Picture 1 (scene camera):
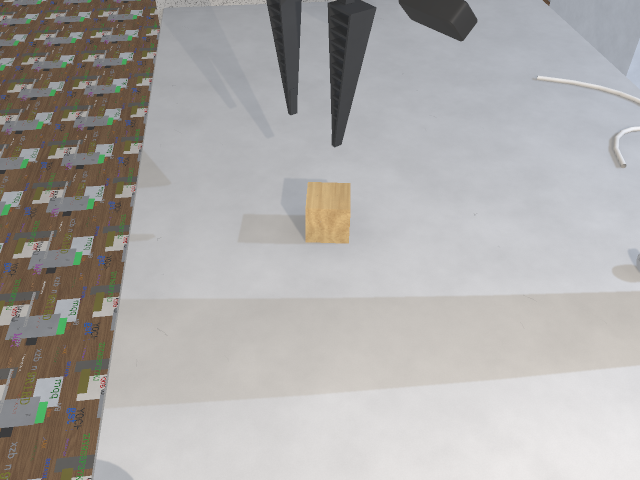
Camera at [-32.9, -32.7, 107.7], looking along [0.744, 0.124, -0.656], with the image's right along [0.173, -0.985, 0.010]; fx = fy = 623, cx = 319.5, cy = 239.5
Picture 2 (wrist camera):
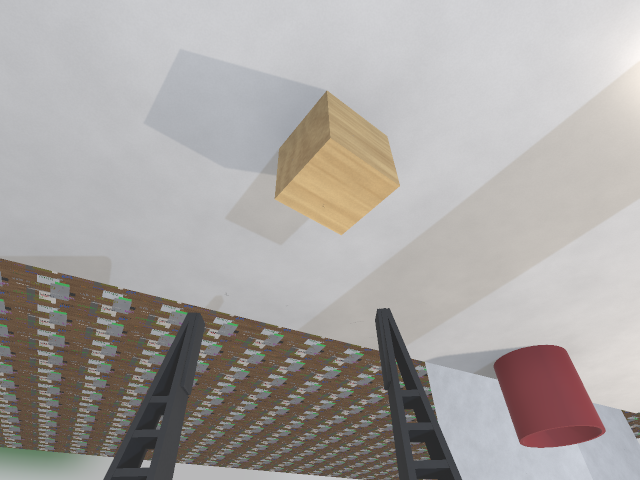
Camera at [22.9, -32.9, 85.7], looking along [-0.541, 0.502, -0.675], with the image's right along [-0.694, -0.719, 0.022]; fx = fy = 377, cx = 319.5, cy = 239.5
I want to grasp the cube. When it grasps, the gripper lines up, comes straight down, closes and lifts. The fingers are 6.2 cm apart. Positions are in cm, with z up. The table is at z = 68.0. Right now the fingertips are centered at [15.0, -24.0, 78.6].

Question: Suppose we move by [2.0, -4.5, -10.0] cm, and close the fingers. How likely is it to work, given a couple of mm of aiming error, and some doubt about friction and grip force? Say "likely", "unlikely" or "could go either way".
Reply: unlikely
